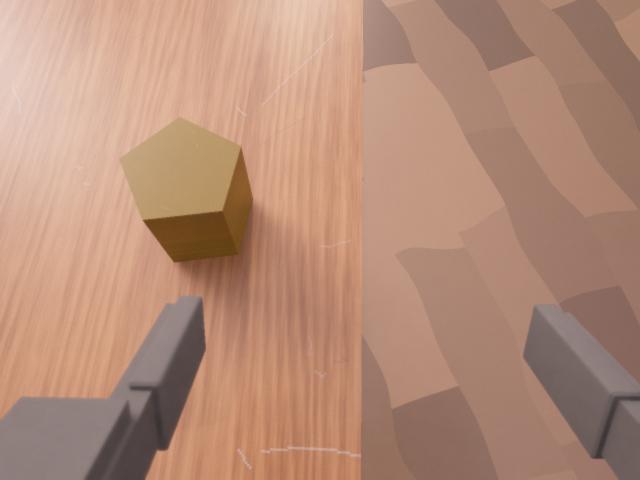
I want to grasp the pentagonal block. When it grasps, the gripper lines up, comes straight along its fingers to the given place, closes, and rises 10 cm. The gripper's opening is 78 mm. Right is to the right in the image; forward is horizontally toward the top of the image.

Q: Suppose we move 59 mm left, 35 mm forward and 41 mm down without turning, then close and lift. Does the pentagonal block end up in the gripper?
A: No.

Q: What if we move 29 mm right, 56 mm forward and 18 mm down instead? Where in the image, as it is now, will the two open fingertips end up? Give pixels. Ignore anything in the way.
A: (321, 165) and (561, 172)

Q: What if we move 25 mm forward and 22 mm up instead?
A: (195, 188) and (549, 198)

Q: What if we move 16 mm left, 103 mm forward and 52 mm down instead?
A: (214, 113) and (395, 118)

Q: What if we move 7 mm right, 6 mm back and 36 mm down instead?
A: (250, 371) and (503, 377)

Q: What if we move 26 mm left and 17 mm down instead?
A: (120, 337) and (406, 343)

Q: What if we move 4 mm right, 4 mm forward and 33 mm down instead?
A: (239, 336) and (491, 342)
